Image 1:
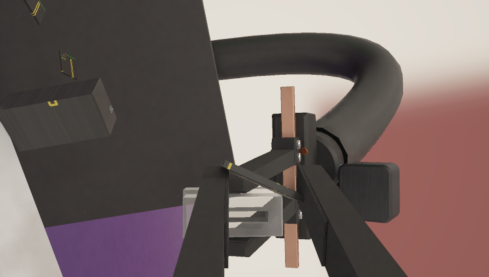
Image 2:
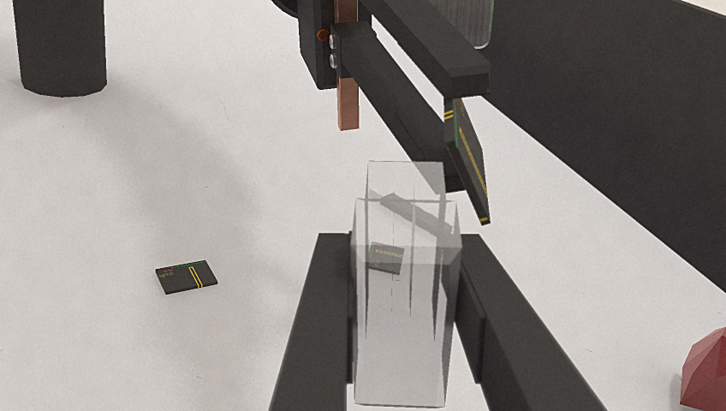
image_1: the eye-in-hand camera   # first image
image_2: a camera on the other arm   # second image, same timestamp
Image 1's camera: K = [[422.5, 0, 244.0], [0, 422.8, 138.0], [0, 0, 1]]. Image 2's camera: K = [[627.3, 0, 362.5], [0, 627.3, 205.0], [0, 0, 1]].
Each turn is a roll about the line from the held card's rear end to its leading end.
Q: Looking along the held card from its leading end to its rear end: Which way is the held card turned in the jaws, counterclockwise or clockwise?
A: counterclockwise

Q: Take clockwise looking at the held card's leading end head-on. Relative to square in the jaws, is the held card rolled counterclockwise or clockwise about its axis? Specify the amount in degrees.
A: 24 deg counterclockwise

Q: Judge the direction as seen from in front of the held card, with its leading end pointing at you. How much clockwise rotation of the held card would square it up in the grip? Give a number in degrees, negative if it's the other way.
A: 24
